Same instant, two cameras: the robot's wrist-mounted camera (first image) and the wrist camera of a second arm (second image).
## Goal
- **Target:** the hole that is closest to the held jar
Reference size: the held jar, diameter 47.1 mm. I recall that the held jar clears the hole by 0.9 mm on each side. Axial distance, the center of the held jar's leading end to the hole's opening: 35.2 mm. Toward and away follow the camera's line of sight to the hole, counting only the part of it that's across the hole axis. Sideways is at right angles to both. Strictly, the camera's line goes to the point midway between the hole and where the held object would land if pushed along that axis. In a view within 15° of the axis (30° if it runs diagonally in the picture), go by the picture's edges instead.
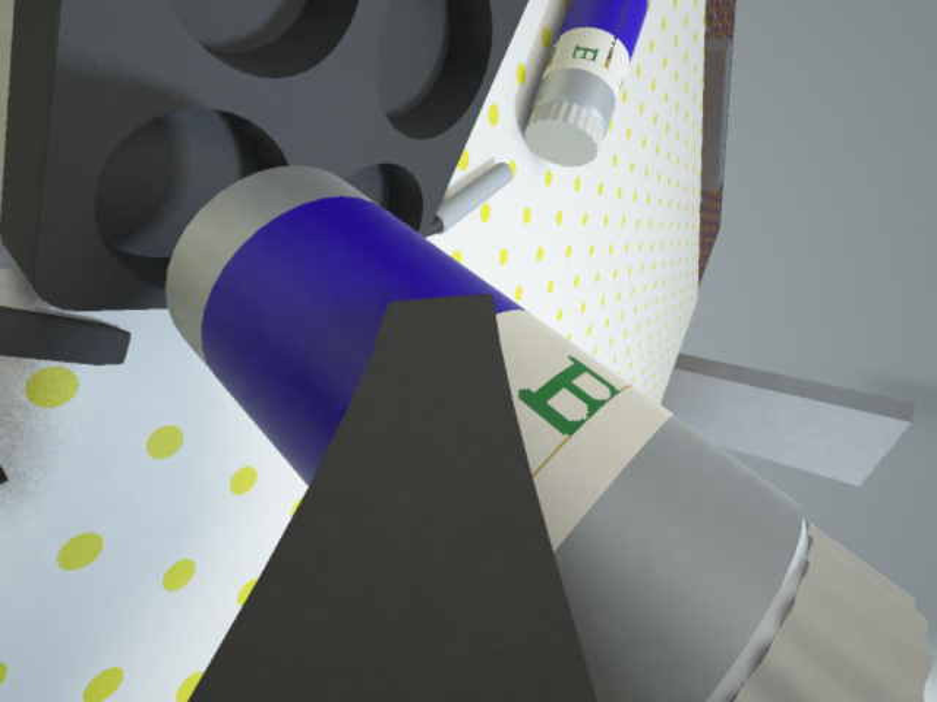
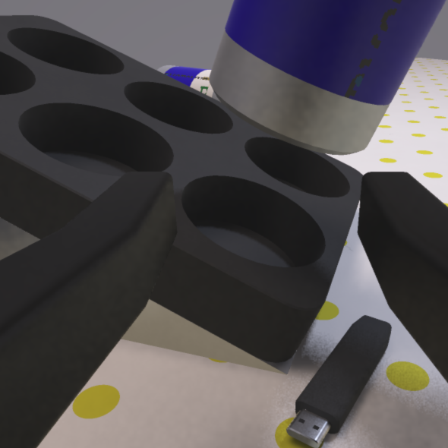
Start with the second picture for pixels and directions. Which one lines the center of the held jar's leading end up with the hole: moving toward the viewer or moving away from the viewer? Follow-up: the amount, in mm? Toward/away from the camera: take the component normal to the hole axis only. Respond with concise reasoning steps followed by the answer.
The second picture: leading end at (287, 114), hole at (255, 216)
The first picture: leading end at (278, 268), hole at (208, 209)
Let g be the gap along the axis, d the offset away from the second picture's camera, and s the offset to the right in the second picture
s ≈ -3.2 mm
In the second picture it looks 29.6 mm out along the axis: 0.88 g + 0.48 d + 0.01 s = 29.6
In the first picture it looks -0.6 mm across the axis (down is positive): -0.67 d + 0.74 s = -0.6
Solving: g = 35.1 mm, d = -2.6 mm
Final answer: 2.6 mm away
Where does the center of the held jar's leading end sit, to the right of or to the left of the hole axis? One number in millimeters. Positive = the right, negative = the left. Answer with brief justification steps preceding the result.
Leading end at (287, 114), hole at (255, 216)
Gap along the axis ≈ 35.2 mm
Pushed straight in, it lands at (244, 216)
Its miss has a component of 10.2 px to the left
Scale that way ≈ 3.15 px/mm
Offset = 10.2 / 3.15 = 3.2 mm
Final answer: -3.2
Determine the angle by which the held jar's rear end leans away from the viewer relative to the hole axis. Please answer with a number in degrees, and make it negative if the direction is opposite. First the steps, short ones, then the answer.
If it were straight, the held jar would be seen about 74° from end-on
It's seen about 74° from end-on
Its rear end leans 74 - 74 = 0°
Final answer: 0
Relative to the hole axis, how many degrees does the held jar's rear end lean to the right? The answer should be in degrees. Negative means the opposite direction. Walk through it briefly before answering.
Leading end at (287, 114)
20 mm back along its center line: (317, 44)
If it were straight, that would be at (317, 44)
The difference has a component of 0.5 px to the right
At about 3.88 px/mm, that's 0.5 / 3.88 = 0.1 mm
Its rear end leans asin(0.1 / 20) = 0° that way
Final answer: 0
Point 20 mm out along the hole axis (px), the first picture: (250, 247)
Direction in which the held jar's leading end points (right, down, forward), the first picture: [-0.71, -0.57, 0.41]
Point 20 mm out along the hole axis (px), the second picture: (279, 162)
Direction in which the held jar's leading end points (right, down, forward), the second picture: [-0.37, 0.79, 0.49]
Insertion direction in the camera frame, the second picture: [-0.36, 0.80, 0.48]
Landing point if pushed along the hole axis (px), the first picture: (198, 197)
